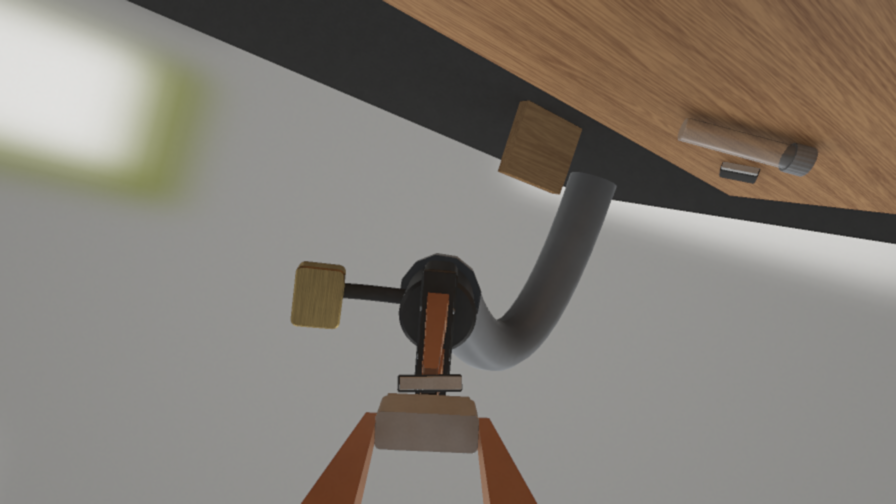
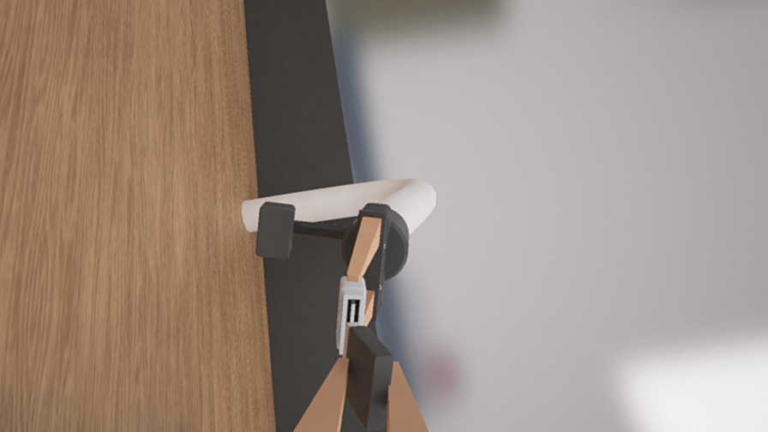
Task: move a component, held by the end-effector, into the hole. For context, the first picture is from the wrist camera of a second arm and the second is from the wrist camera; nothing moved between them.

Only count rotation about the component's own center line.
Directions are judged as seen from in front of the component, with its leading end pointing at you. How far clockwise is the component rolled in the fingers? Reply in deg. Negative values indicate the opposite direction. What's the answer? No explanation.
-3

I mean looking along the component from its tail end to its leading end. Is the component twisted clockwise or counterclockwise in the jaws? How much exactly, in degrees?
3° clockwise
